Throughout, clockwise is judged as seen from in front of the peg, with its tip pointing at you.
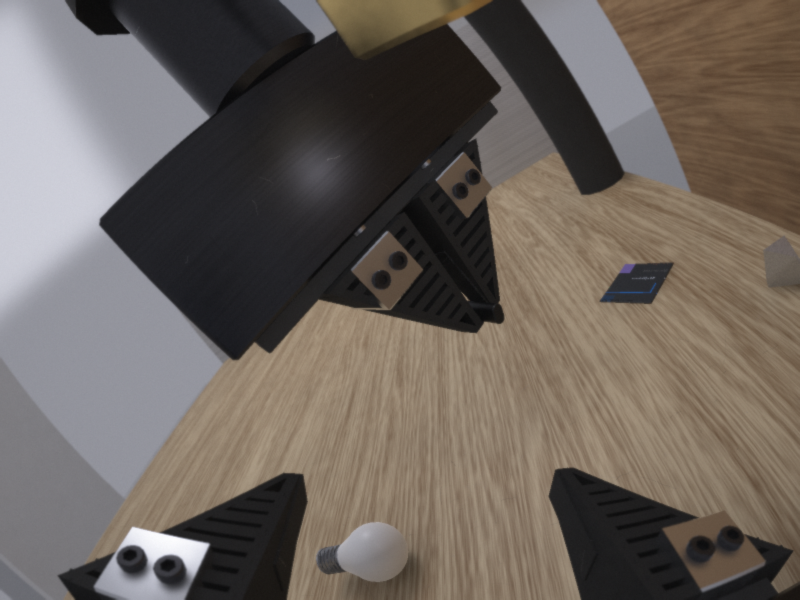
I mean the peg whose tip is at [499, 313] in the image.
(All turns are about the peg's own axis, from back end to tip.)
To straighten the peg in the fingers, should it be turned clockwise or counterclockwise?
Counterclockwise
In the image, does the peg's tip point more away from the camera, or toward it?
Toward
